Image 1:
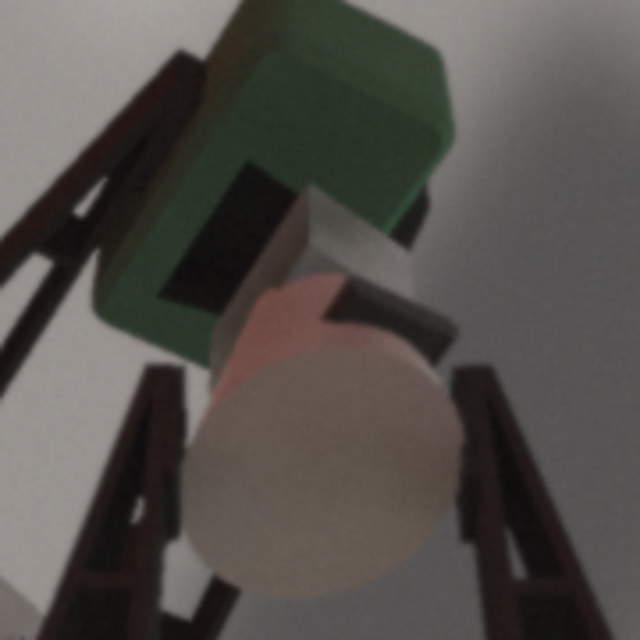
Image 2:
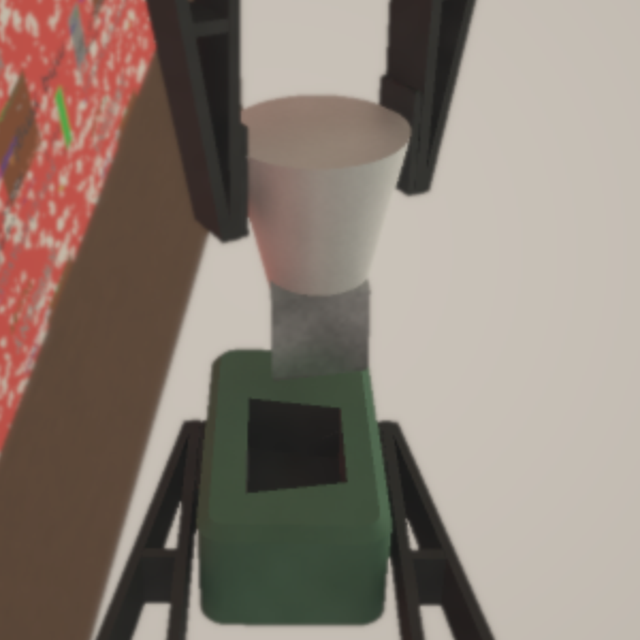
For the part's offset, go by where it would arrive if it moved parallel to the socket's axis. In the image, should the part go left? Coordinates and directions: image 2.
Yes

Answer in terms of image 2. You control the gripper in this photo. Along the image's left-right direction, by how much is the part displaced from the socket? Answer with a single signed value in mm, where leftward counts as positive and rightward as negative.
-2.7 mm

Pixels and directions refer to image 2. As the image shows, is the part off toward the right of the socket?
Yes

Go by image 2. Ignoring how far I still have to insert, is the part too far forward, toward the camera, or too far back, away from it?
It's too far back.

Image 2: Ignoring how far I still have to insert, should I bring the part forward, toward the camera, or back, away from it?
I should bring it forward.

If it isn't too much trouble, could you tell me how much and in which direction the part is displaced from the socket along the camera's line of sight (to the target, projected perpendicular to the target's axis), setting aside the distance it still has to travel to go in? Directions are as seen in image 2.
7.9 mm away from the camera

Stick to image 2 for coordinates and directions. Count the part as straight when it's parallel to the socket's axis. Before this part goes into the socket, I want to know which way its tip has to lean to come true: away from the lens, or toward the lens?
Away from the lens

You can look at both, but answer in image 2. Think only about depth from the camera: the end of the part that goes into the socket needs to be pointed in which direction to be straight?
Away from the camera

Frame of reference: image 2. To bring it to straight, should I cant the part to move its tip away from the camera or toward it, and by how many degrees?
Tip away from the camera, 2°
